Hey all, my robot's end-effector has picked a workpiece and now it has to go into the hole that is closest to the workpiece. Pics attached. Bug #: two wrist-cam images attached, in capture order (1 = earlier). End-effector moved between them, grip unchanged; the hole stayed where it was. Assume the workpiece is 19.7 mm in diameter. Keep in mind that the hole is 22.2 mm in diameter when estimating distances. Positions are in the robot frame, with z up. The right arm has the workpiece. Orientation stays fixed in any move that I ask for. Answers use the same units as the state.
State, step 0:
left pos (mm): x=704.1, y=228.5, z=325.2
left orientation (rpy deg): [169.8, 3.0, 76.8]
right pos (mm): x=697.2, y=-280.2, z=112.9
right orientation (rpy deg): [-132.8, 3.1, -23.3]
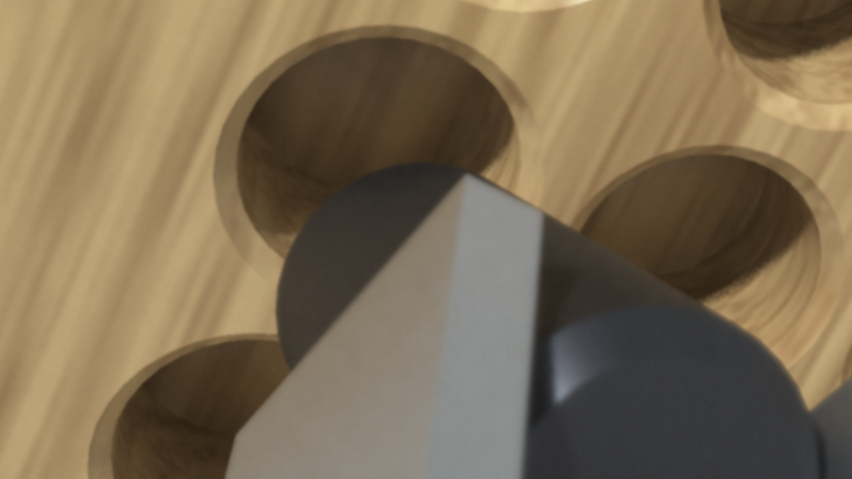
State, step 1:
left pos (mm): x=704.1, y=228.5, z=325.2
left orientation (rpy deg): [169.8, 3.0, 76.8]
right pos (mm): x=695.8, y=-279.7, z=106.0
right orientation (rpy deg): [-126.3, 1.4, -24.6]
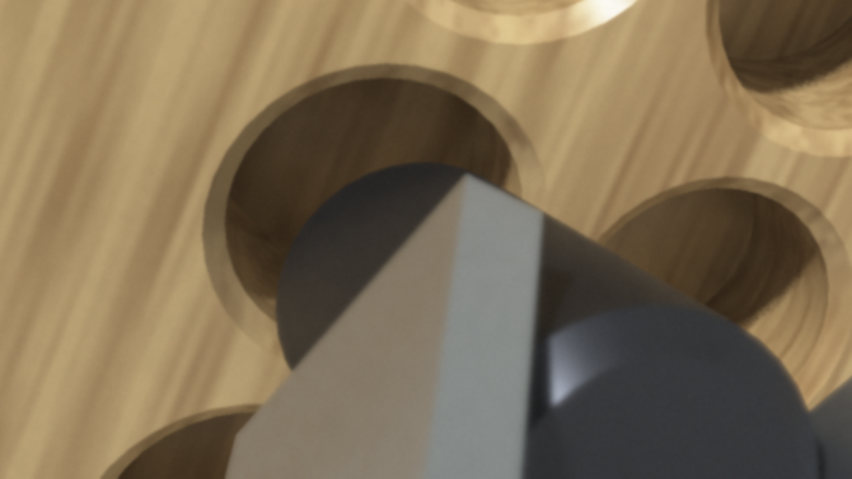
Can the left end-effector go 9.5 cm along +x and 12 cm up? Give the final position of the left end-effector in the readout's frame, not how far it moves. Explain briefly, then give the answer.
Now at x=704.1, y=228.5, z=325.2
Move by x=95.0, y=0.0, z=120.0
x: 704.1 + 95.0 = 799.1
y: 228.5 + 0.0 = 228.5
z: 325.2 + 120.0 = 445.2
Answer: x=799.1, y=228.5, z=445.2
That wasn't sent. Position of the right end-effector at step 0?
x=697.2, y=-280.2, z=112.9
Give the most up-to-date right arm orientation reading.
[-126.3, 1.4, -24.6]
